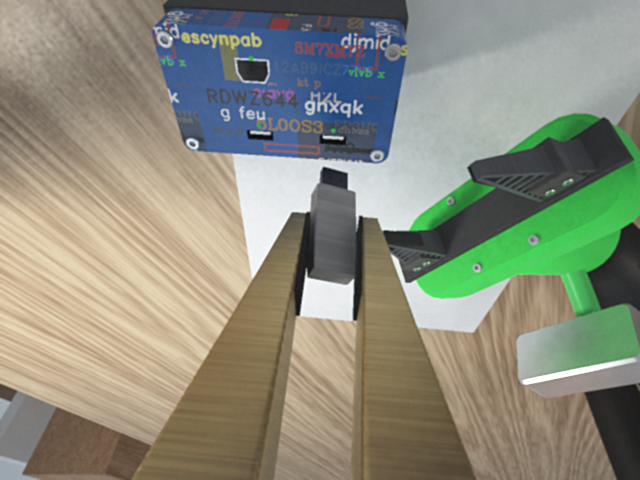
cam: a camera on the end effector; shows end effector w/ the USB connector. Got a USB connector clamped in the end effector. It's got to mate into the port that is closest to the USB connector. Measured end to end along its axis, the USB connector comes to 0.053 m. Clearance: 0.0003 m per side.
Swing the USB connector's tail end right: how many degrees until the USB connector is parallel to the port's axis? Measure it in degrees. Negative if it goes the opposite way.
-3
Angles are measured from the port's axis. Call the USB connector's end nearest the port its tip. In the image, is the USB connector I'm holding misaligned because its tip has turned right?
No
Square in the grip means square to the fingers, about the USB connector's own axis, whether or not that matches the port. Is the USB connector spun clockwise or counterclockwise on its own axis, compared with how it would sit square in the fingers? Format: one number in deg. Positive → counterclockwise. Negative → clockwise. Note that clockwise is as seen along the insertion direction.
-19
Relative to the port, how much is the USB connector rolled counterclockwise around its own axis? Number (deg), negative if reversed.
-19
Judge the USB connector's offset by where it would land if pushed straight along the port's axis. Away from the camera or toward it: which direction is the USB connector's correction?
Toward the camera.
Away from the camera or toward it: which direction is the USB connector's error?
Away from the camera.
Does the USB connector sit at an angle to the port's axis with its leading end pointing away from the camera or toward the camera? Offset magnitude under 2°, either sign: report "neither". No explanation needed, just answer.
Toward
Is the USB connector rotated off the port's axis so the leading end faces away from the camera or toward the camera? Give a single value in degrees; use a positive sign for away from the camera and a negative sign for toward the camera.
-11
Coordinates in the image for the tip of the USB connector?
x=333, y=172
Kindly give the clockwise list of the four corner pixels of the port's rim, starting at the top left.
x=319, y=134, x=346, y=136, x=345, y=145, x=319, y=143
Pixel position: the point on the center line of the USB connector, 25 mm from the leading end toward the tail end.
x=332, y=217
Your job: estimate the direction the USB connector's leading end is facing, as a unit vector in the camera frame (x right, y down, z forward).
[0.04, -0.86, 0.50]
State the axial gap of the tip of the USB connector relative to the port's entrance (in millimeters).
17.3
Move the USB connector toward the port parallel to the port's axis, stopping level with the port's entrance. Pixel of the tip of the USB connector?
x=336, y=149
